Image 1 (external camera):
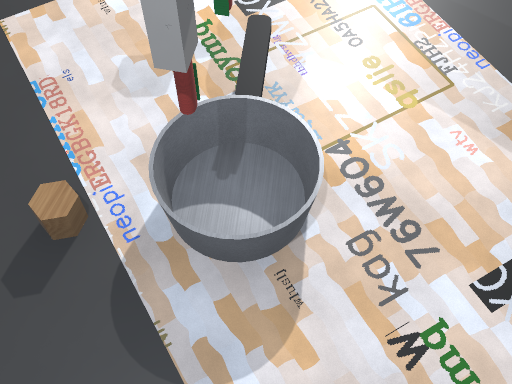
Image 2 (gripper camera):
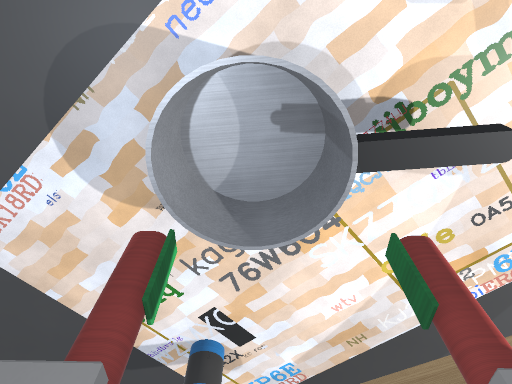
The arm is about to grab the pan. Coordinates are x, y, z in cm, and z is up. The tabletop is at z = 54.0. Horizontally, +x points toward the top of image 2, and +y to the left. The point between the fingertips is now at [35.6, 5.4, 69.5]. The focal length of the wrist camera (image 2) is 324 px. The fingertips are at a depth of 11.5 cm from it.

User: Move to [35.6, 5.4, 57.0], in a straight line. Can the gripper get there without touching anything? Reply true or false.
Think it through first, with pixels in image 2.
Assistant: Path of the gripper's tip: [282, 242] to [270, 128]
Height above the table: 15.5 cm to 3.0 cm
After 9.9 cm, a finger hits the pan at [350, 141].
Answer: false

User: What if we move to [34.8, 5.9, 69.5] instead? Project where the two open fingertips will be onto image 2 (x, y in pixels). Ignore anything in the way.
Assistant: [166, 258] and [370, 261]

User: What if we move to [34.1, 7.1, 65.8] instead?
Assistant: [162, 217] and [319, 220]

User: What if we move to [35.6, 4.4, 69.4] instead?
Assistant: [205, 238] and [414, 242]

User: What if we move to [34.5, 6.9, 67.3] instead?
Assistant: [157, 229] and [331, 232]

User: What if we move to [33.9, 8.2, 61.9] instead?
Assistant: [161, 182] and [289, 184]

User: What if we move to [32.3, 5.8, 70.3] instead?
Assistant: [172, 322] and [367, 325]

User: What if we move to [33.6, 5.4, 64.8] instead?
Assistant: [201, 213] and [347, 216]
